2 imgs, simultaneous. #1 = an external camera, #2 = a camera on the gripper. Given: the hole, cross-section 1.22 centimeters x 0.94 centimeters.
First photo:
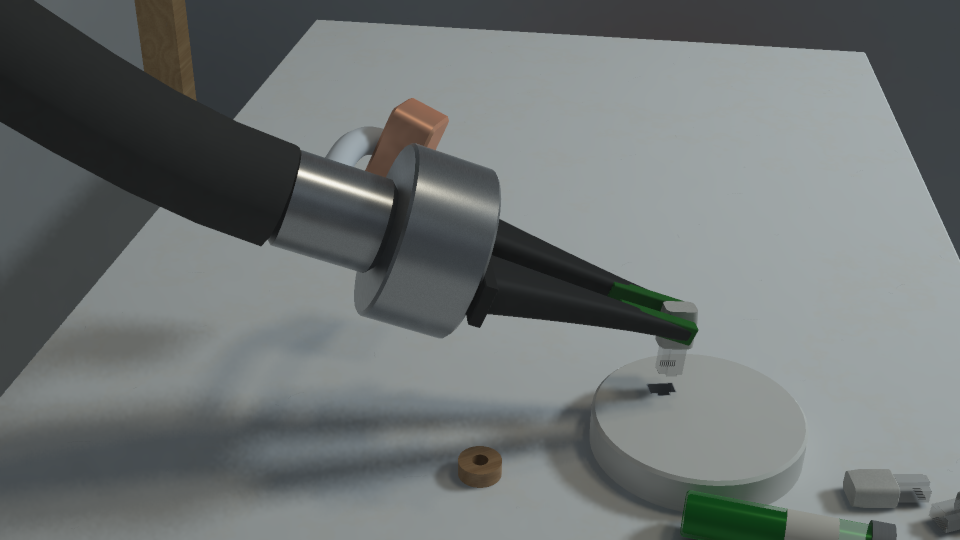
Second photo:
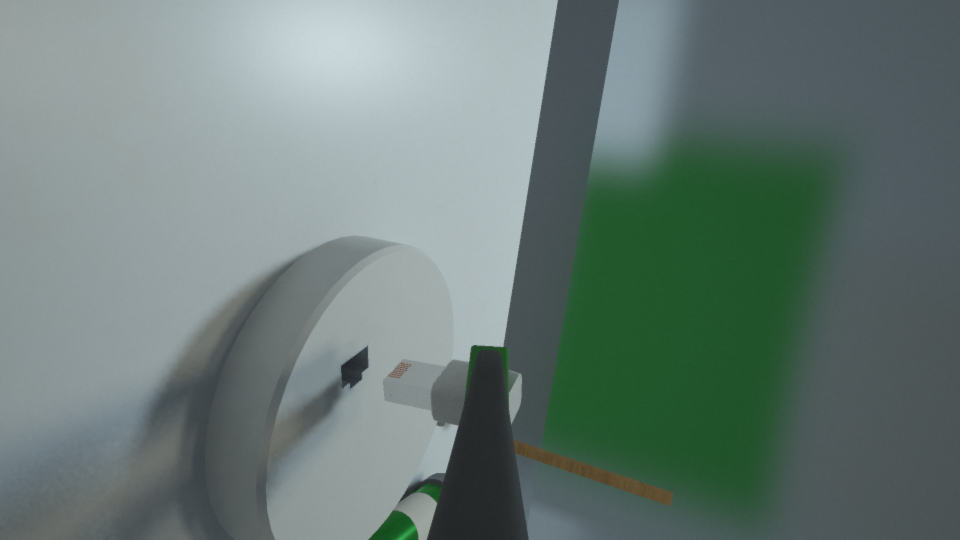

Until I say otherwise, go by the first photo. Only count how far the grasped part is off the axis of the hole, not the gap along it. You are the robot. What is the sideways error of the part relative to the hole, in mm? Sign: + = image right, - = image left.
+2.5 mm
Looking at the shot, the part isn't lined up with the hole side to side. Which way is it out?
Right
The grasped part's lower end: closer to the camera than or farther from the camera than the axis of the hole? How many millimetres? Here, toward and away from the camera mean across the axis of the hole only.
Closer, 1.1 mm
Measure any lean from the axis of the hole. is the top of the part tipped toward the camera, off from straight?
no
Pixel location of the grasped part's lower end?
[668, 370]
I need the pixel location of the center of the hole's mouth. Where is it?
[661, 388]
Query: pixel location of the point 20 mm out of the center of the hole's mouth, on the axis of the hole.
[665, 353]
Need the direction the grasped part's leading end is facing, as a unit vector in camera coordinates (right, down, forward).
[-0.09, 0.90, 0.44]
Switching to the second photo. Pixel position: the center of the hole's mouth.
[355, 366]
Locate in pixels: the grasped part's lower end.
[393, 379]
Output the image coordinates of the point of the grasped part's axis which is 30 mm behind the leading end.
[496, 398]
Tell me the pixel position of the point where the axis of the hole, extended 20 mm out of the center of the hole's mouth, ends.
[416, 385]
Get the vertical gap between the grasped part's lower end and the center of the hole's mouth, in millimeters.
11.3 mm
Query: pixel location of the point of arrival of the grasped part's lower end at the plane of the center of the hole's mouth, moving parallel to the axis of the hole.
[359, 368]
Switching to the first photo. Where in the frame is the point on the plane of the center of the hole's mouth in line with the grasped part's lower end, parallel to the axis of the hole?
[666, 390]
